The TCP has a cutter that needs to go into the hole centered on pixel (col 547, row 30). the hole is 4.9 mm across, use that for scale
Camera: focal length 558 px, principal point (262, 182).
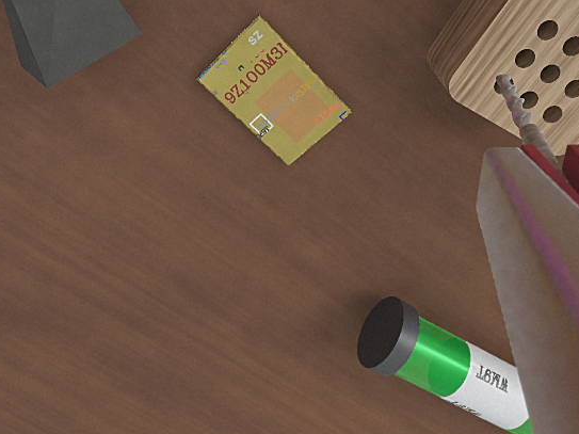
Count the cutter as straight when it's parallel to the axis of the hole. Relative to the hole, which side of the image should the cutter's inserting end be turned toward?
Left
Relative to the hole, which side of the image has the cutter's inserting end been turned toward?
Right
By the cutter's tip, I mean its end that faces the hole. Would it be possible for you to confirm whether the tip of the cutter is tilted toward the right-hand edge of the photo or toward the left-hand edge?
It is tilted toward the right-hand edge.
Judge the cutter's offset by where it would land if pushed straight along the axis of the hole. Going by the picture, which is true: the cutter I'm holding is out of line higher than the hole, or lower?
lower
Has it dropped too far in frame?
Yes
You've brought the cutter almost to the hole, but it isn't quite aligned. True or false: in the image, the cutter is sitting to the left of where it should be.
True
